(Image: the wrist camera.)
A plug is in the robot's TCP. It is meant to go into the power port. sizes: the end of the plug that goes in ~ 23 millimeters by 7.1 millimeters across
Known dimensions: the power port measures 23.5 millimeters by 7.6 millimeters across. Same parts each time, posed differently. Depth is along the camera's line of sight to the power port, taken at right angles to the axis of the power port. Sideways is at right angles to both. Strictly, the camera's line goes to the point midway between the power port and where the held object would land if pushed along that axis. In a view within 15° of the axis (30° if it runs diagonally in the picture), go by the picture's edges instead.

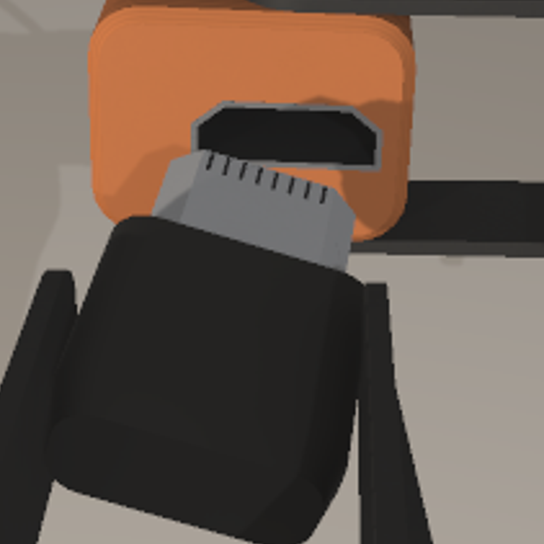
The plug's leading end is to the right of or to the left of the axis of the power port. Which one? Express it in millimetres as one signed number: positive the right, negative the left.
-2.4

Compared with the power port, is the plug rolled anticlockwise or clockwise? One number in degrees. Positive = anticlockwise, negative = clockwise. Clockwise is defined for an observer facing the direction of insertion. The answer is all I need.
-14

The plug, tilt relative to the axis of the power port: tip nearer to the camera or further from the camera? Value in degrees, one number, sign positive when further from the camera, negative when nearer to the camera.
-8

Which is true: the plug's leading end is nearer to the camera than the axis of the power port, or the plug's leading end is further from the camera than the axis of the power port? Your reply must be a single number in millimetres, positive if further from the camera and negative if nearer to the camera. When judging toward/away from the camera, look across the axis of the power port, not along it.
-1.2
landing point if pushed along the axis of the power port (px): [269, 126]

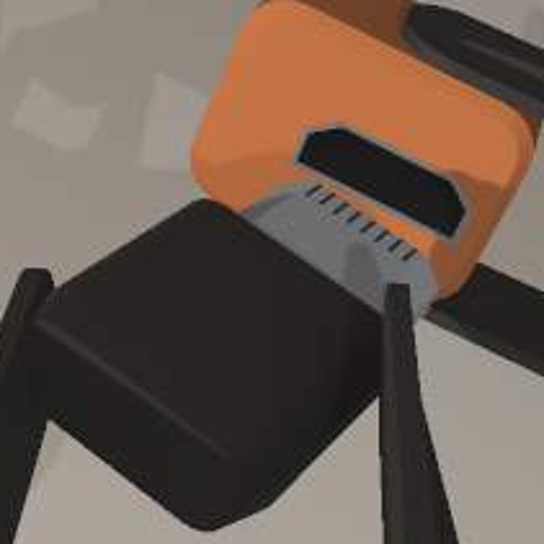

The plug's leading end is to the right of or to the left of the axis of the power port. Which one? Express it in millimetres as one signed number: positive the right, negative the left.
0.3

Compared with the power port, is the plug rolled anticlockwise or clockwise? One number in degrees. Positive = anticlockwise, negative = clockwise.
0

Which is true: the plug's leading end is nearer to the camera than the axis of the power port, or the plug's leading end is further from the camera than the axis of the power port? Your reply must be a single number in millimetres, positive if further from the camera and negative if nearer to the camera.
-3.2
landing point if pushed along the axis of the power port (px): [396, 159]

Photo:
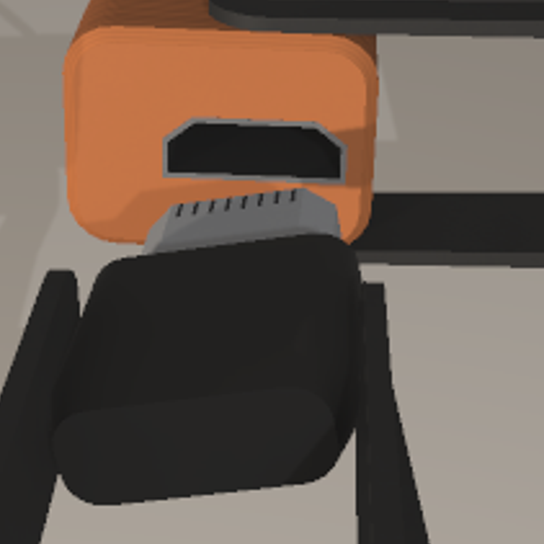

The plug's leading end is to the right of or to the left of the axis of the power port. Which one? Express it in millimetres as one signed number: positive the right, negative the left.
-0.4

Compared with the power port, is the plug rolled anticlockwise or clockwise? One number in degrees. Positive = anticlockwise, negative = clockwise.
12

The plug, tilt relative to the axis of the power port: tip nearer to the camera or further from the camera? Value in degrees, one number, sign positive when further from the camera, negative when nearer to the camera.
3

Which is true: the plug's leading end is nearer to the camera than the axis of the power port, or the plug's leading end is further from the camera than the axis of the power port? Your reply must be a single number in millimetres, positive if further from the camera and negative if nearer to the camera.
-2.0
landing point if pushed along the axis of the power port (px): [253, 136]
